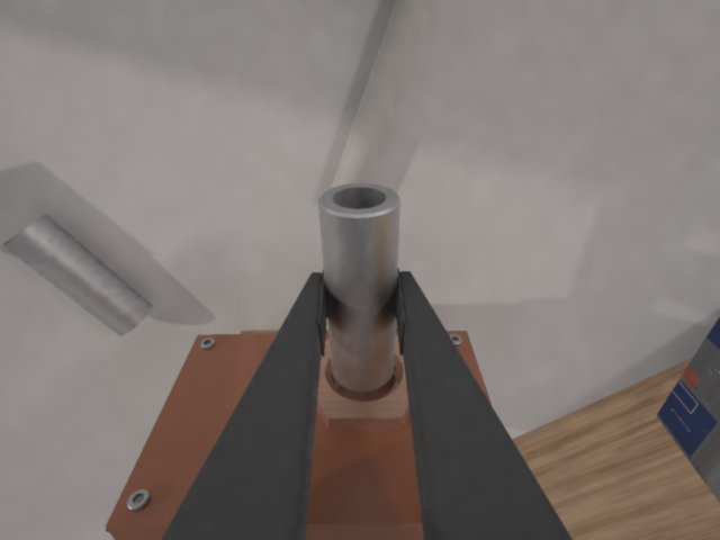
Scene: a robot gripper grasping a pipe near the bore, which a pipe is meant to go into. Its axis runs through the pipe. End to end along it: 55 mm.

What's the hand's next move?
It's lined up and straight, so push it straight in.

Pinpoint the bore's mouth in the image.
(364, 369)

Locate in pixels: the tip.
(362, 366)

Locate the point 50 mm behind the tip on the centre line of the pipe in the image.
(359, 216)

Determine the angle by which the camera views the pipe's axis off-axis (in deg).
43 deg

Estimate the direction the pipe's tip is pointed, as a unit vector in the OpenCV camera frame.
[0.02, 0.83, 0.55]

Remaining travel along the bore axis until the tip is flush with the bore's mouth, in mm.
1.3 mm

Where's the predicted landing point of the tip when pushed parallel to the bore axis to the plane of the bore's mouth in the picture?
(362, 369)
